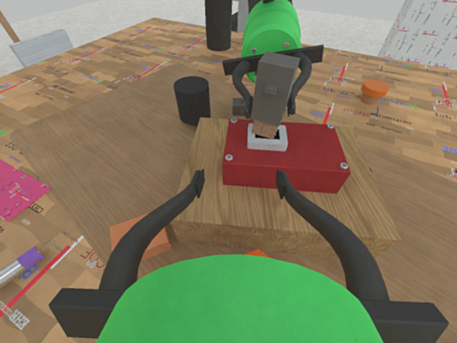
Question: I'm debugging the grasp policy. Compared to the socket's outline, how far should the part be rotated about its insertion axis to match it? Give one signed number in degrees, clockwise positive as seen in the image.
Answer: -17.0°
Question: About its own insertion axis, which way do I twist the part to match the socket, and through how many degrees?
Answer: Counterclockwise, through 17.0 degrees.
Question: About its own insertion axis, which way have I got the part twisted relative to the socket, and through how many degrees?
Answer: Clockwise, through 17.0 degrees.
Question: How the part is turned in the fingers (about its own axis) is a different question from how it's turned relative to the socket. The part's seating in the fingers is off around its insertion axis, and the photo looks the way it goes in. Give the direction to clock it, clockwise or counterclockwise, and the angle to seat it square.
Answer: counterclockwise, 14.5°
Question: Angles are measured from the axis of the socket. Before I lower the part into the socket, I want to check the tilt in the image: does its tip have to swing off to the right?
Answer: Yes
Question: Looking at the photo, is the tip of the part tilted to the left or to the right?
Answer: To the left.
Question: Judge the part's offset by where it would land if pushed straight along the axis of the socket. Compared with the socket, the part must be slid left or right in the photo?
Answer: Right
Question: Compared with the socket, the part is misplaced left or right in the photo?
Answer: Left
